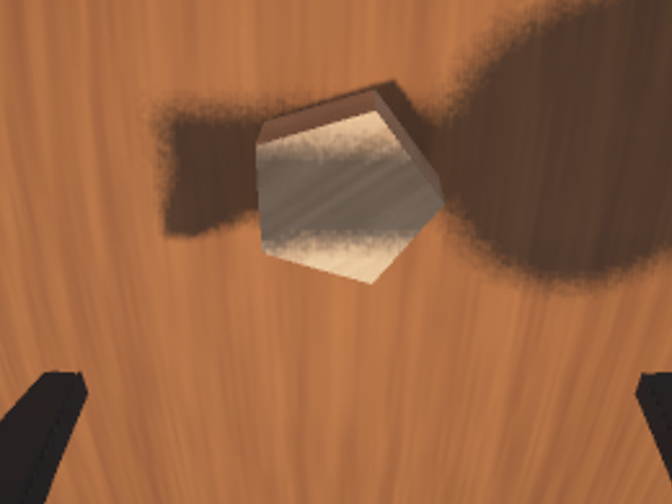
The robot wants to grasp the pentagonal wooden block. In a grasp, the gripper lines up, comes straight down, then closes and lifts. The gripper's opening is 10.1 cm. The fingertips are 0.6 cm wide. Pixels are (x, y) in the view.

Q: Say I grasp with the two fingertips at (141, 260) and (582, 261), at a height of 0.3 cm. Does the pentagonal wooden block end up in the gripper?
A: No.
